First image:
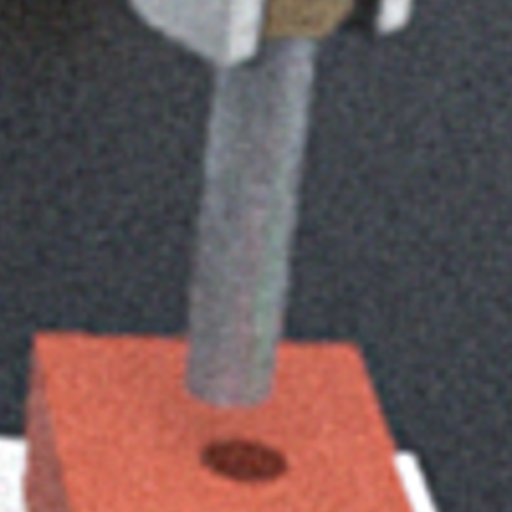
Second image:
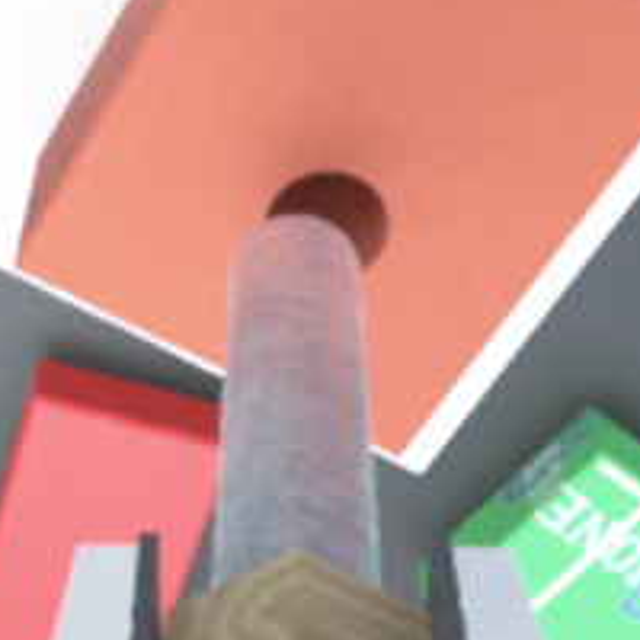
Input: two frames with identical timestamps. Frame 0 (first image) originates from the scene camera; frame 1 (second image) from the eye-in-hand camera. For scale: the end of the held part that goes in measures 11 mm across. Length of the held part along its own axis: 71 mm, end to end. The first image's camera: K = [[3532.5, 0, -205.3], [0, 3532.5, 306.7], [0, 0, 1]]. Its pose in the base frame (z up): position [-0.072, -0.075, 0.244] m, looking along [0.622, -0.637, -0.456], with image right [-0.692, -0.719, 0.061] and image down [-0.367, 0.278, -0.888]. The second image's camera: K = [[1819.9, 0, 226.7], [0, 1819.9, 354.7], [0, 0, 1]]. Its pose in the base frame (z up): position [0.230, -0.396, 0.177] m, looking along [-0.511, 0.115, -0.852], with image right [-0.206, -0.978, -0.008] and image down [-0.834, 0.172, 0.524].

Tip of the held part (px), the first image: (227, 386)
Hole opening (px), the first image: (243, 460)
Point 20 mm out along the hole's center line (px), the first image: (263, 317)
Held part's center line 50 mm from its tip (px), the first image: (271, 7)
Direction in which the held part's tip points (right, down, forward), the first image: [-0.04, 0.88, 0.47]
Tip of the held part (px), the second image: (294, 273)
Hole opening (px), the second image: (327, 227)
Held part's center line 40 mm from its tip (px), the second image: (296, 567)
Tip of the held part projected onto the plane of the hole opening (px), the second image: (292, 215)
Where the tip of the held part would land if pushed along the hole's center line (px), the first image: (217, 461)
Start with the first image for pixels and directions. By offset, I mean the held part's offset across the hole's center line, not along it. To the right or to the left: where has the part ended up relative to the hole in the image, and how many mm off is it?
To the left, 3 mm
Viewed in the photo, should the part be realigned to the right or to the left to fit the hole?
Right
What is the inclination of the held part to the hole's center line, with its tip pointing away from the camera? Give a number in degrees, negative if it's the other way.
1
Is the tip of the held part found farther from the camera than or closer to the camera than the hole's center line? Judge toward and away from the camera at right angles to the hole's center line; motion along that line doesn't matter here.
Closer
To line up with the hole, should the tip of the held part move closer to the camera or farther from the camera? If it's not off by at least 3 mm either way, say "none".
none
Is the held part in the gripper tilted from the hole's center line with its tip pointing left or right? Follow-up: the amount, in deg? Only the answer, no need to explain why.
Right, 1 degree
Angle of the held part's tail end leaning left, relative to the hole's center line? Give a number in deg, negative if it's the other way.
1
